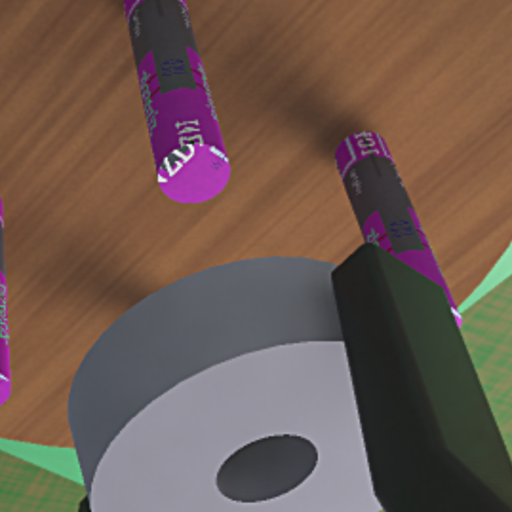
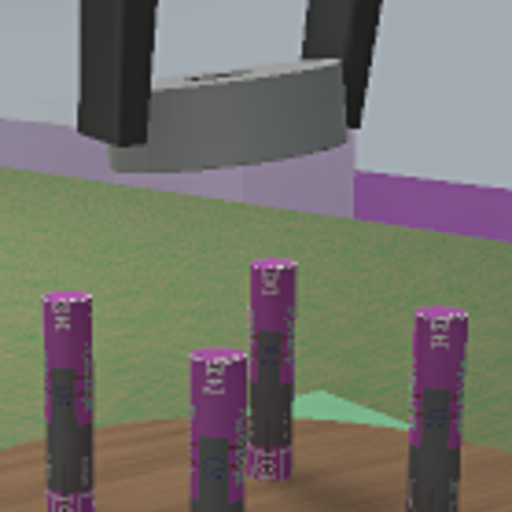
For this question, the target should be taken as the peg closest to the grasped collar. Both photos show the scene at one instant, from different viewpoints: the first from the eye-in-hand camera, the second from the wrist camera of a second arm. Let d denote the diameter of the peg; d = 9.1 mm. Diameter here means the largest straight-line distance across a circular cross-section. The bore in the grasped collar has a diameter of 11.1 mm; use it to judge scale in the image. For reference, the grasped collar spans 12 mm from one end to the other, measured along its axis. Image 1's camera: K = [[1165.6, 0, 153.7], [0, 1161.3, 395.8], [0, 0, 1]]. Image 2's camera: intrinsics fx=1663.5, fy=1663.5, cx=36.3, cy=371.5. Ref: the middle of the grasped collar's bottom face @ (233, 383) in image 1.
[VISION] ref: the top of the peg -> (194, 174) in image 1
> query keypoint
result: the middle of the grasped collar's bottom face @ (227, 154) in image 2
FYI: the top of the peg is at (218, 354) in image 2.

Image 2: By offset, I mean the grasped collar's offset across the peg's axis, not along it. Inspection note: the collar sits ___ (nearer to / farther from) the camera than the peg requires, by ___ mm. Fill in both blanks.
Farther from, 5.5 mm

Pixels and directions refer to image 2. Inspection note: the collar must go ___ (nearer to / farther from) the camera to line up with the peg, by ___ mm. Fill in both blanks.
Nearer to, 5.5 mm

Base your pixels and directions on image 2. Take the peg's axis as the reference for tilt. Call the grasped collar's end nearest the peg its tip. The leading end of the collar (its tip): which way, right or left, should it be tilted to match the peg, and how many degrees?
Left, 7°

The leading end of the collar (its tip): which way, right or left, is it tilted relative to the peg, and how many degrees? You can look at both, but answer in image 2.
Right, 7°

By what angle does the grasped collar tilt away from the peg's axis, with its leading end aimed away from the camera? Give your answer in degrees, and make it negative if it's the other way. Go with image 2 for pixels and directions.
-3

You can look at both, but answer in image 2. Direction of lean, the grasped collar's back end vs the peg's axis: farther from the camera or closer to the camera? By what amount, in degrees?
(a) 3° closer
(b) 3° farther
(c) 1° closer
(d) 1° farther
b

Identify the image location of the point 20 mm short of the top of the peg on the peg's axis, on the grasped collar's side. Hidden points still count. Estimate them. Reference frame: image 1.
(218, 279)

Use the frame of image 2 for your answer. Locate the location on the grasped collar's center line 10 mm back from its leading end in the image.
(220, 90)

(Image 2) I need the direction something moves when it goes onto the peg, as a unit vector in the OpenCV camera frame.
[0.02, 0.96, 0.28]

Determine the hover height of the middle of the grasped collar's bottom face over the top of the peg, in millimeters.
31.2 mm

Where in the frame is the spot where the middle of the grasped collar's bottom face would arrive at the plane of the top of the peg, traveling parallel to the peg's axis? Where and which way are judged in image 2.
(225, 345)

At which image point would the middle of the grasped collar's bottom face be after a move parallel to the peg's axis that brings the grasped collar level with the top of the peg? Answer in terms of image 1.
(194, 209)
